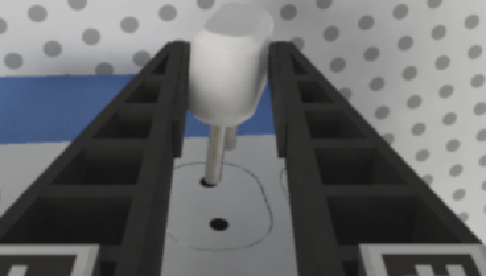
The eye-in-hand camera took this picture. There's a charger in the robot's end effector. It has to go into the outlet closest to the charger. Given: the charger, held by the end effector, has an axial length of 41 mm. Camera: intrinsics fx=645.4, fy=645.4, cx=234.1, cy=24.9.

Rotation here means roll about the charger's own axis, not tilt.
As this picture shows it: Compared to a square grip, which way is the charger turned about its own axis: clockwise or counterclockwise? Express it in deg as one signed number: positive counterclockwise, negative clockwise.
-11.7

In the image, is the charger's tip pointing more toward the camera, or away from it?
away

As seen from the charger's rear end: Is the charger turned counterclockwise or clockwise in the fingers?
clockwise
